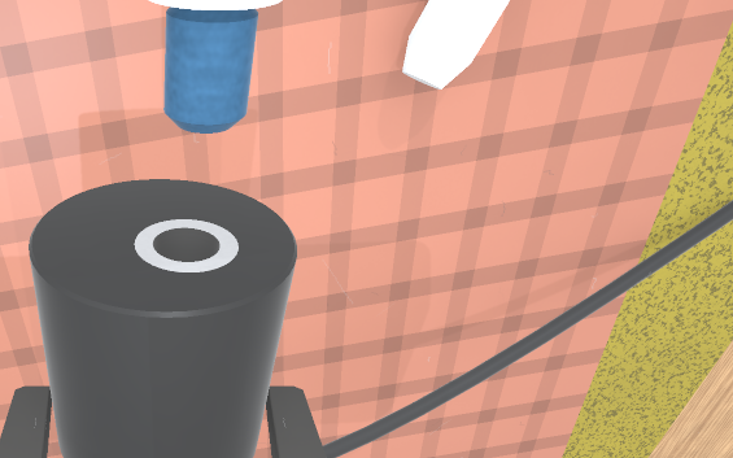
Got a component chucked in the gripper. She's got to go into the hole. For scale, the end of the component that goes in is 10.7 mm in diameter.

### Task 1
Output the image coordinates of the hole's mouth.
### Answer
[186, 244]
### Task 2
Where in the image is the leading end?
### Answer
[204, 123]
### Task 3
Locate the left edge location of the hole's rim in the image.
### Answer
[152, 242]
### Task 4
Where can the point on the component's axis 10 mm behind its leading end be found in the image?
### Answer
[210, 35]
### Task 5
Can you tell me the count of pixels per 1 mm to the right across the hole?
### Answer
6.2
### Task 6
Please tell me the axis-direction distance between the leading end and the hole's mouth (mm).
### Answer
20
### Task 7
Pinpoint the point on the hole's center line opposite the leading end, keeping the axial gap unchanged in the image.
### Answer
[194, 111]
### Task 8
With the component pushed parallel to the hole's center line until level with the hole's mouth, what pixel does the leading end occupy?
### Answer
[194, 259]
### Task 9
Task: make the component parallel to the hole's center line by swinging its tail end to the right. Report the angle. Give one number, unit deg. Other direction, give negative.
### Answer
0
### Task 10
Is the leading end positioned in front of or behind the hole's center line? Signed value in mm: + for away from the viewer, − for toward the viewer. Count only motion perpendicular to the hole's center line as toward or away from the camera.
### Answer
-4
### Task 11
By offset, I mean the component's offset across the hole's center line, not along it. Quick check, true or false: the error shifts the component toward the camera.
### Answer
True
